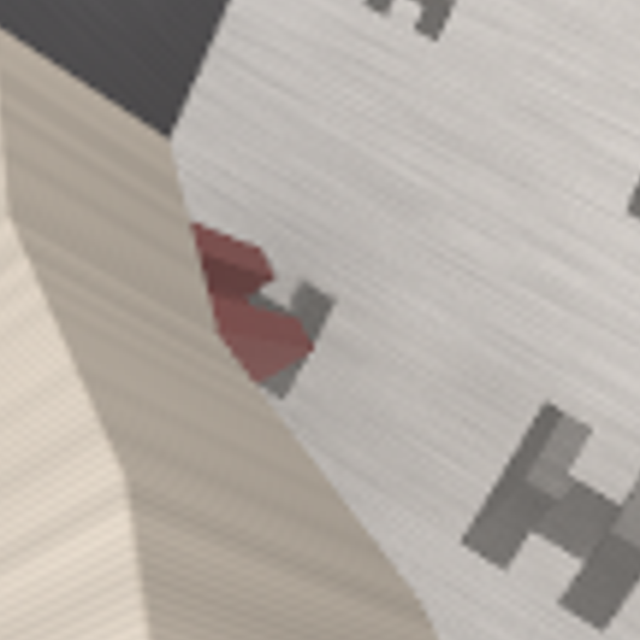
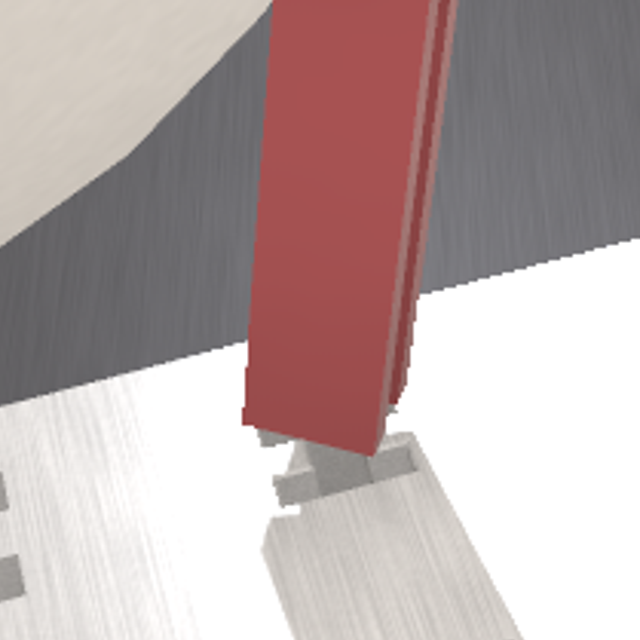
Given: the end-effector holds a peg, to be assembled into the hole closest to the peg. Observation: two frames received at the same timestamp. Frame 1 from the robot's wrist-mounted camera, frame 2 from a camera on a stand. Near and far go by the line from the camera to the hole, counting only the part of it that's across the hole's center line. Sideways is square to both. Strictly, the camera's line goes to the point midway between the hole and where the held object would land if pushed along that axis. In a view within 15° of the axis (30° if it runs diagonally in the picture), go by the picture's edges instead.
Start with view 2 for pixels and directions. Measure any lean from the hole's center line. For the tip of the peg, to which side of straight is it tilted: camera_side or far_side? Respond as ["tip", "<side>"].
["tip", "camera_side"]
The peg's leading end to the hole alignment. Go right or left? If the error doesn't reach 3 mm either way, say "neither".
neither
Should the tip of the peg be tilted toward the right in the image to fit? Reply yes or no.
yes
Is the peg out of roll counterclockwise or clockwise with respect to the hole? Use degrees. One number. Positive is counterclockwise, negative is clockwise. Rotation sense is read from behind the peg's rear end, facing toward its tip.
-28
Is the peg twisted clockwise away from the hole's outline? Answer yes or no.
Yes
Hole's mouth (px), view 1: [259, 321]
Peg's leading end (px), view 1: [237, 328]
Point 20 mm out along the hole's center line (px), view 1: [160, 354]
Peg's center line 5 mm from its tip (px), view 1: [219, 324]
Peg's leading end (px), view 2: [326, 403]
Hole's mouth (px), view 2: [334, 444]
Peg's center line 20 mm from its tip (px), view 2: [345, 215]
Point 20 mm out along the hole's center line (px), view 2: [295, 273]
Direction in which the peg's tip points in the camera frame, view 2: [-0.16, 0.73, 0.66]
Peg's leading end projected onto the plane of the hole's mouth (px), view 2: [335, 444]
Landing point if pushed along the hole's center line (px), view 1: [259, 321]
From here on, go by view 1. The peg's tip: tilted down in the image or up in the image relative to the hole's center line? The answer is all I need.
Down
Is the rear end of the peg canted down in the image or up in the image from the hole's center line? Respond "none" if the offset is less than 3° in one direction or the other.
Up
